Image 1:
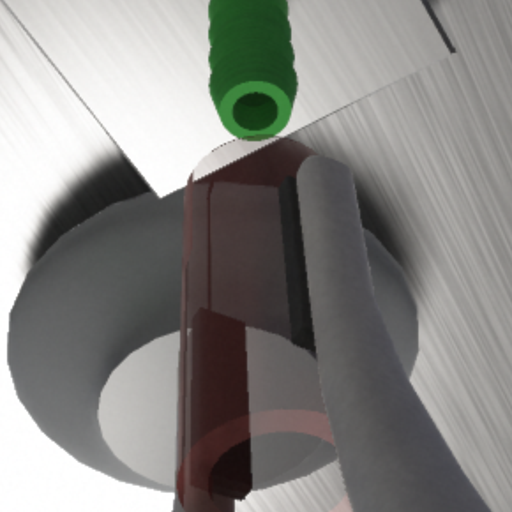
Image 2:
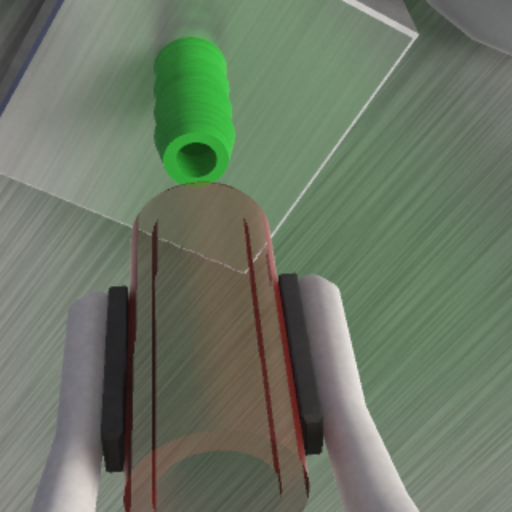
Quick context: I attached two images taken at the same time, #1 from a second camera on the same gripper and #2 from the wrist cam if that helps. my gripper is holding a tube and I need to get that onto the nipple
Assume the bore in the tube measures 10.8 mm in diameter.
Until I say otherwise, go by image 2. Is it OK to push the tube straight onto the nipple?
Yes. It's lined up and straight, so push it straight on.
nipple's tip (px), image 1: (255, 111)
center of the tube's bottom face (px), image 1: (260, 196)
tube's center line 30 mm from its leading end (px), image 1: (276, 429)
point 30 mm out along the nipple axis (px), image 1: (267, 294)
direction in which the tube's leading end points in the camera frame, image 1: [-0.10, -0.51, 0.85]
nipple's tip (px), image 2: (196, 160)
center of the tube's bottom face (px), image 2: (200, 237)
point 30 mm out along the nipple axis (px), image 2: (206, 325)
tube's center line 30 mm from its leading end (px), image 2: (214, 448)
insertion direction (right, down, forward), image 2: [-0.10, -0.51, 0.85]
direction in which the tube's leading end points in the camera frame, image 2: [-0.10, -0.51, 0.85]
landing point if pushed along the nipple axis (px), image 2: (195, 160)
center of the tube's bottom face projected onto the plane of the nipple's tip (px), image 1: (255, 111)
